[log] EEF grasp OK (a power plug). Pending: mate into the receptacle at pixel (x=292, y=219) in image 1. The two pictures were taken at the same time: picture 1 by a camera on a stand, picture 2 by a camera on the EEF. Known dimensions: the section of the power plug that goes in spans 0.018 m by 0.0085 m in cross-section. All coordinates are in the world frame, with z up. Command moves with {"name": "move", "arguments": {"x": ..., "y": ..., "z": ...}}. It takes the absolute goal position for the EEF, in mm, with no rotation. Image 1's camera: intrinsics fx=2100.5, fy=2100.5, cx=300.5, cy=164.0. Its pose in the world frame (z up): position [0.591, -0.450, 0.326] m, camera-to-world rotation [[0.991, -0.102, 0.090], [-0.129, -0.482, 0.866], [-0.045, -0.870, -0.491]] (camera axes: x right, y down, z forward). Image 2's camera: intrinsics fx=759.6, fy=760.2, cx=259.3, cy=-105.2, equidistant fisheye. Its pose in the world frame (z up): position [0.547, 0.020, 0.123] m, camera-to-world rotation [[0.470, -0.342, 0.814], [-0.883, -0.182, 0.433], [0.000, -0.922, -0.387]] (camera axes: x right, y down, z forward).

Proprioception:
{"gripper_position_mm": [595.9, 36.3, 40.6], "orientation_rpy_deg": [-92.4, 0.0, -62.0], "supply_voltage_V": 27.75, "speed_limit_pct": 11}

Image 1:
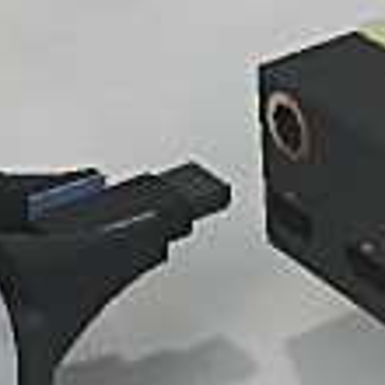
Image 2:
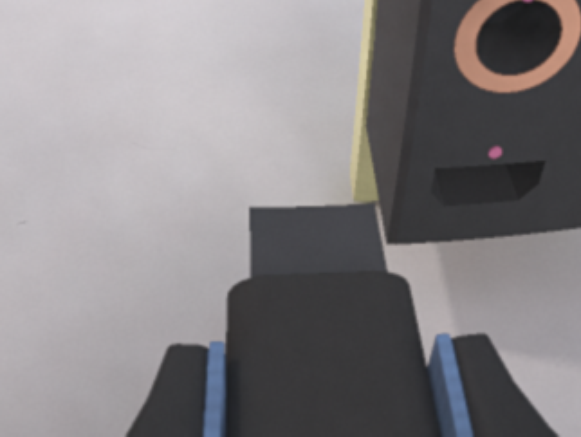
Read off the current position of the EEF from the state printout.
[595.9, 36.3, 40.6]
